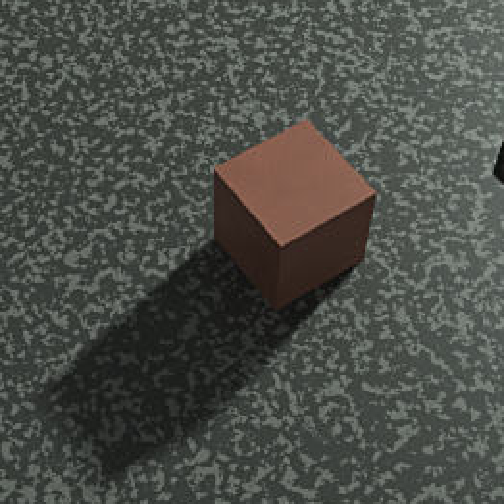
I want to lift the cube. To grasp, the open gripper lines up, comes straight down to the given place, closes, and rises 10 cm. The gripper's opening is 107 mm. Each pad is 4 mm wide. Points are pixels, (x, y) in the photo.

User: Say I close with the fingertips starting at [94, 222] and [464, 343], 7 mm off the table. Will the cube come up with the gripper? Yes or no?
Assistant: No
